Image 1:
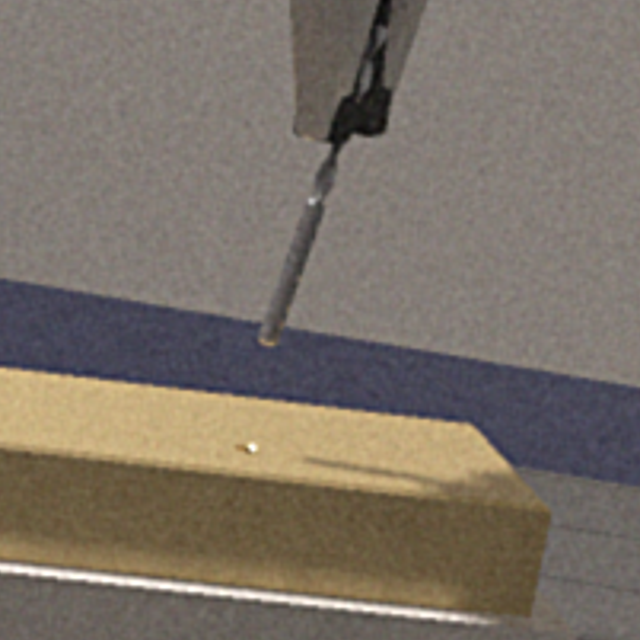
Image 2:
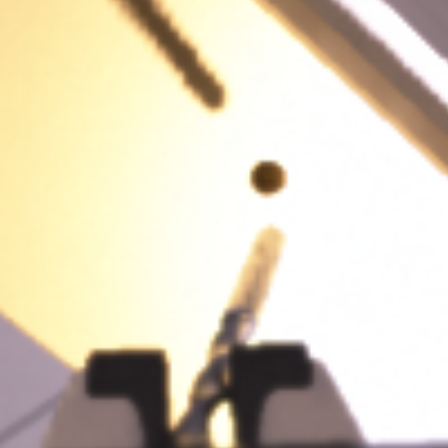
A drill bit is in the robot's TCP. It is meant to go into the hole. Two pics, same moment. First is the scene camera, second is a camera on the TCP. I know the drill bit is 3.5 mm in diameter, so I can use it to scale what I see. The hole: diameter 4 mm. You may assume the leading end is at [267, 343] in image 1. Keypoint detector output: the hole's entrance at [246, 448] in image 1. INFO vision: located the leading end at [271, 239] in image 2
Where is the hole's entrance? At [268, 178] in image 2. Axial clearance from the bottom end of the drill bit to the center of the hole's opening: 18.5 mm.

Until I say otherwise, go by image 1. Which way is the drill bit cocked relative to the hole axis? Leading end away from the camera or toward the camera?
toward
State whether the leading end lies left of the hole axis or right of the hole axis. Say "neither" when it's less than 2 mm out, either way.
neither
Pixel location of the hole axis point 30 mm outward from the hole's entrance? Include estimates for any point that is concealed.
[278, 276]
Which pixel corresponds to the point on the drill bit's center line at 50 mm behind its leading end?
[367, 59]
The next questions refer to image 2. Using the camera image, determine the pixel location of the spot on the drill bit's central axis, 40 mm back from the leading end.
[211, 393]
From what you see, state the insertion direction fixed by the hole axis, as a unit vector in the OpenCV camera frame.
[0.03, -0.49, 0.87]
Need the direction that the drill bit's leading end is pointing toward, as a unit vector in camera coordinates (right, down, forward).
[0.17, -0.40, 0.90]
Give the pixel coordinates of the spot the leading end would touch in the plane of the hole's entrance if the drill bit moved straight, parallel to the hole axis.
[267, 177]
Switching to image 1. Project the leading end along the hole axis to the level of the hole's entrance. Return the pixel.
[247, 448]
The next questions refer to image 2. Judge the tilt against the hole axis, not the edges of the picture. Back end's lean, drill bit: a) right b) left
b
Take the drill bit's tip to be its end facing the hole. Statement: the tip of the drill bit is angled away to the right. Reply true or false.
true
